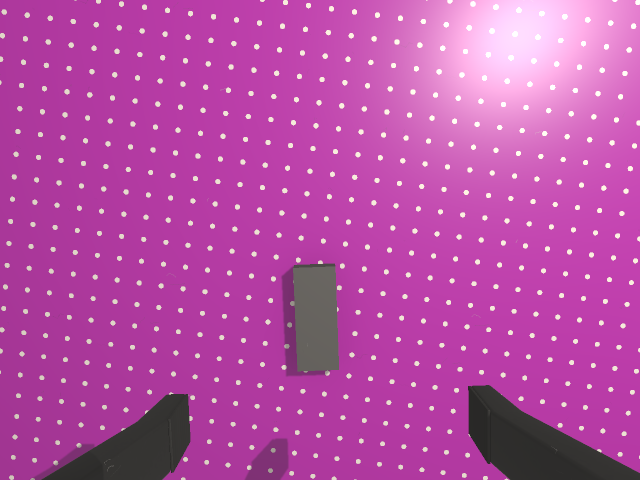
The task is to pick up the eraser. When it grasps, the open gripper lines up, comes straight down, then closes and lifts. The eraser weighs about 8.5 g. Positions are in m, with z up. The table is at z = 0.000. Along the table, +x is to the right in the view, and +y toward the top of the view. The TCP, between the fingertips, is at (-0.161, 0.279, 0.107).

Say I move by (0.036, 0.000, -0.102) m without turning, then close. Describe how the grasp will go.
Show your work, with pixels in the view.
Open fingertips: (323, 321) and (476, 316)
Their height above the table: 0.005 m
Way in: a finger hits the eraser at (323, 337).
Answer: A finger hits the eraser on the way in.
